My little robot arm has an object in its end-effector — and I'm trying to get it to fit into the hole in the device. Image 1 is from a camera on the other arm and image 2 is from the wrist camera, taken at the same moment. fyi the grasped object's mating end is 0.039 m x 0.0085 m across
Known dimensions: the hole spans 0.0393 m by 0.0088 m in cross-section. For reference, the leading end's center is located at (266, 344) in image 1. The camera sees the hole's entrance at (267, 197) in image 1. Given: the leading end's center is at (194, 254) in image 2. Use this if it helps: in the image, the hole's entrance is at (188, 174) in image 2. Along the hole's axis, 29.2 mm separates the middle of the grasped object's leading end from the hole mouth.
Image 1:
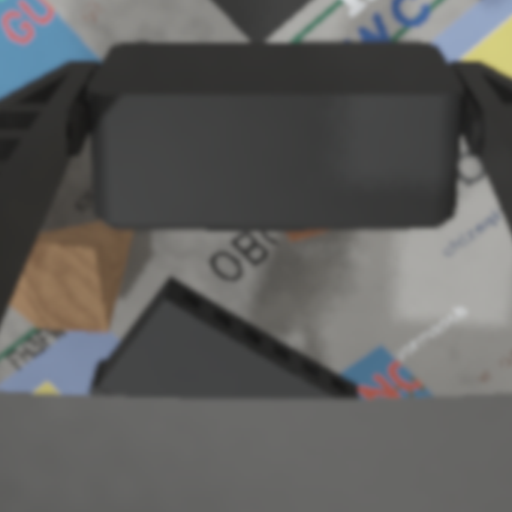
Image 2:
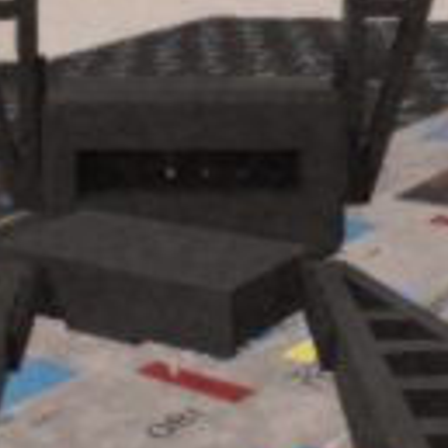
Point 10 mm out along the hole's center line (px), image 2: (191, 187)
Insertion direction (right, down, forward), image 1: [0.00, -0.98, -0.19]
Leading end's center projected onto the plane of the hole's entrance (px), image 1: (266, 183)
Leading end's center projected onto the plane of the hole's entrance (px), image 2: (187, 208)
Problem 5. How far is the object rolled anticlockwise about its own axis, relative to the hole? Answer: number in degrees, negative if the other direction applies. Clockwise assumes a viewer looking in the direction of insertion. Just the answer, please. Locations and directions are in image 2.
0
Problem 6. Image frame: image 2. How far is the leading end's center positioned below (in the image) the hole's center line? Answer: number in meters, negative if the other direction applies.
0.006
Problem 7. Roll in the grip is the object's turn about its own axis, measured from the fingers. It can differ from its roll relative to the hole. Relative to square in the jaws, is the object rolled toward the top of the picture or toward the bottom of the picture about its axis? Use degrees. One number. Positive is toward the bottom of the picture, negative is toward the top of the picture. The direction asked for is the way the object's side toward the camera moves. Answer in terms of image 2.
0
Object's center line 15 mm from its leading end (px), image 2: (135, 281)
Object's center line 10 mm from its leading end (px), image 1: (233, 384)
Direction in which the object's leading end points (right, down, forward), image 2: [0.56, -0.19, 0.81]
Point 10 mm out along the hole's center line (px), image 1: (267, 257)
